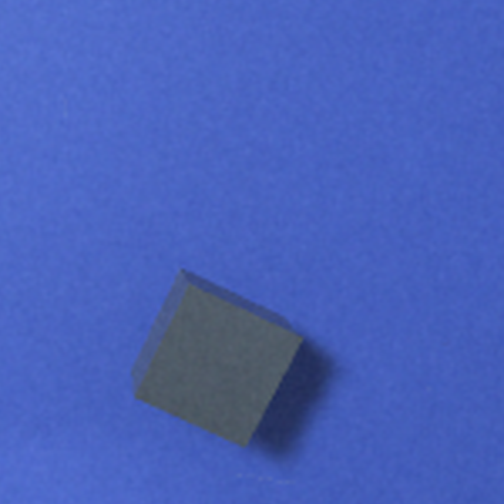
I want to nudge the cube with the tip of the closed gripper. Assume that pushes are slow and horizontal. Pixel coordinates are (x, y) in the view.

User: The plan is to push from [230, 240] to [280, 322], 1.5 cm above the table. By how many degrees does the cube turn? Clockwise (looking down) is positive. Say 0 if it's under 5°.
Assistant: 21
